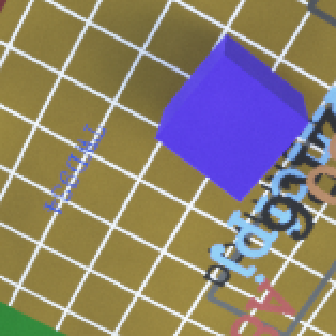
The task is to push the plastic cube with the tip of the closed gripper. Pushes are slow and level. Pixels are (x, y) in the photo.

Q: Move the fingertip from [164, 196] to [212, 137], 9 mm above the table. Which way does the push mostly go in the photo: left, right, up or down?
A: up

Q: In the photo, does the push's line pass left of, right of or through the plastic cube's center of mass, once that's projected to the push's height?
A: Through it

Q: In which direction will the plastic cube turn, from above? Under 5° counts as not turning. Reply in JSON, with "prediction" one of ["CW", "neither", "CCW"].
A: {"prediction": "neither"}
